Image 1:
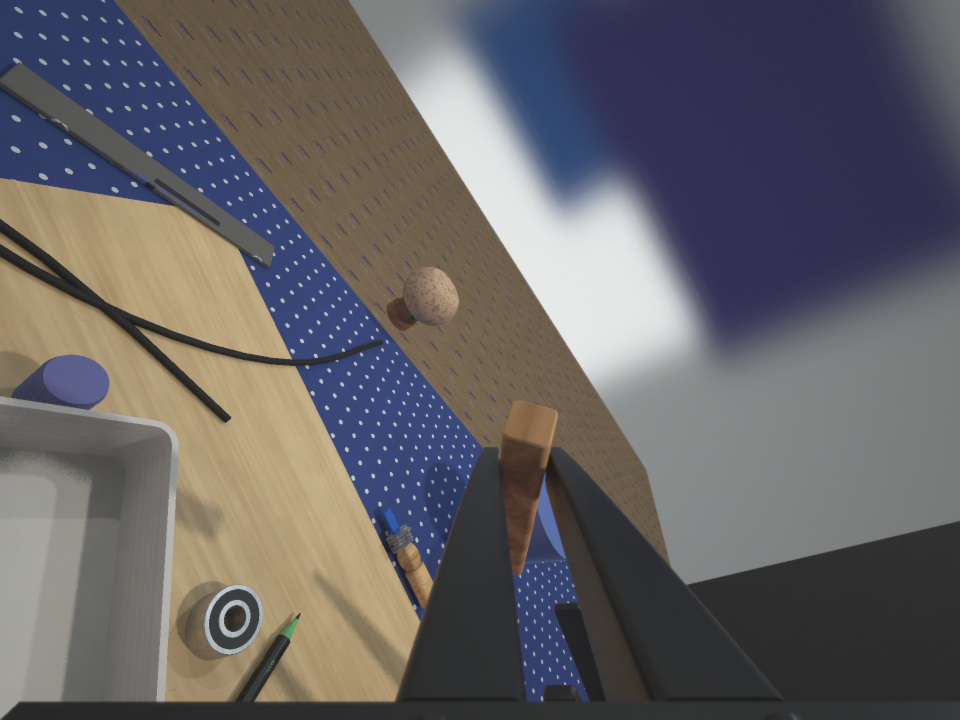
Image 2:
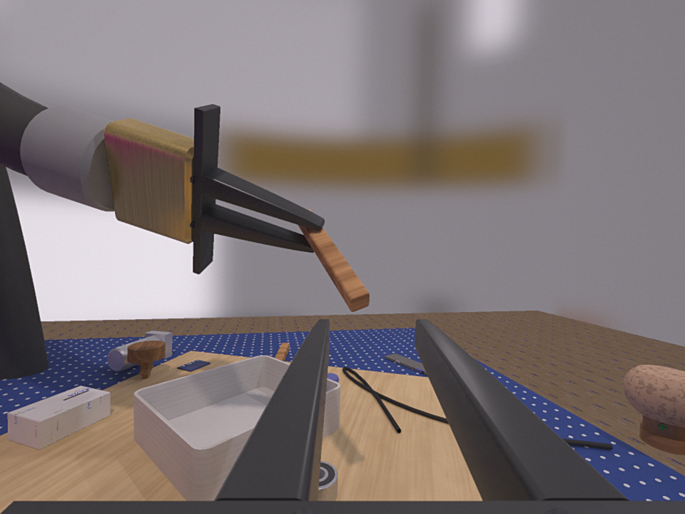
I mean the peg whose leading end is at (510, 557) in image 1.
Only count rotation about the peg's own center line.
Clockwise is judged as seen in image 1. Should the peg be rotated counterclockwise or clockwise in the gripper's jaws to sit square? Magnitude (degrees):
18 degrees counterclockwise
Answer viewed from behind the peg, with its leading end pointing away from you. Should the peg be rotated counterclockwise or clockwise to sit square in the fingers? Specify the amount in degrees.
18 degrees counterclockwise
